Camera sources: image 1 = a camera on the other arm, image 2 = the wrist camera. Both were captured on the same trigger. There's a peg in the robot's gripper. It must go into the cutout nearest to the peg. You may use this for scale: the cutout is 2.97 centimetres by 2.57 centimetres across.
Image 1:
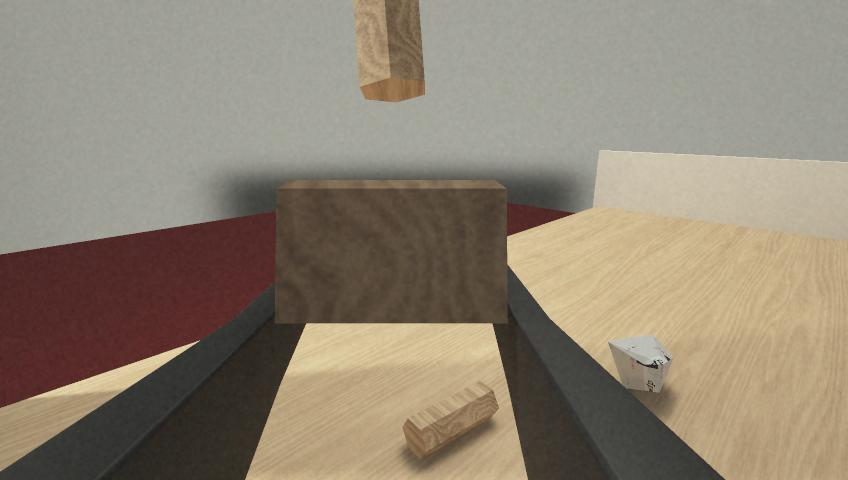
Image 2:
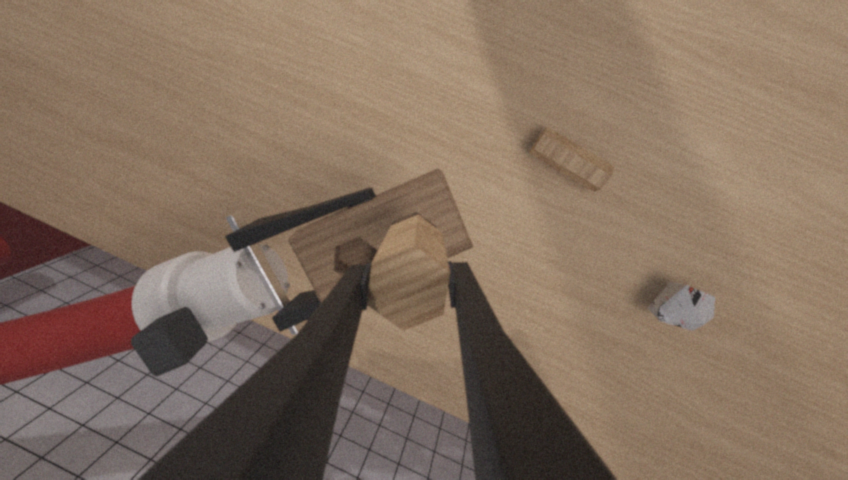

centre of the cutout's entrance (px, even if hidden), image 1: [413, 211]
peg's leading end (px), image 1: [393, 91]
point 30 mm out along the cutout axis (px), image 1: [413, 133]
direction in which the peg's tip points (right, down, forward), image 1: [0.07, 1.00, 0.01]
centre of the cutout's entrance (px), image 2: [413, 236]
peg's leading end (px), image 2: [414, 243]
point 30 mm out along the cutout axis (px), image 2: [415, 250]
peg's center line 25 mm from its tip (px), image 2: [413, 255]
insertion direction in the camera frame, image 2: [-0.07, -0.24, 0.97]
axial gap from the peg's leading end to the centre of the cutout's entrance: 0.0476 m
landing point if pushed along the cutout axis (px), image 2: [411, 223]
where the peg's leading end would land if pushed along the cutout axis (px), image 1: [393, 212]
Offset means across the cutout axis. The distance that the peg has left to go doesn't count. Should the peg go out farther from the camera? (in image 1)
No
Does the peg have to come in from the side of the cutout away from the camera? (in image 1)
Yes
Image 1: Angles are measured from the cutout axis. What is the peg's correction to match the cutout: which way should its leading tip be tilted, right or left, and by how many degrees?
Left, 4.4 degrees
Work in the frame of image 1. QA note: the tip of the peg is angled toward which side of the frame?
Right
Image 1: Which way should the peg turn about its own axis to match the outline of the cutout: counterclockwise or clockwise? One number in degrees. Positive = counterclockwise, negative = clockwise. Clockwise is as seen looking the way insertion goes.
0.6
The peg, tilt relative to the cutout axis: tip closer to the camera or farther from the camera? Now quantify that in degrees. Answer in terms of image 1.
2.6 degrees farther
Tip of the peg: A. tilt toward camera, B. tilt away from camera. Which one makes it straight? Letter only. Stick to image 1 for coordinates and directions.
A
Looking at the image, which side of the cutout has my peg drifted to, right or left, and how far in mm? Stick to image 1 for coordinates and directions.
Left, 7.9 mm
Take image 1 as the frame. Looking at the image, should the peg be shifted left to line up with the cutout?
No
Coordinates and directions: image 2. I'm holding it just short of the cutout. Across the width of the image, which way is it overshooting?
To the left.
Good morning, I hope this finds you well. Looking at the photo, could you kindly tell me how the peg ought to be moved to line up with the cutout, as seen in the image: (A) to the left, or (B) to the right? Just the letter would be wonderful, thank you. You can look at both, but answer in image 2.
B
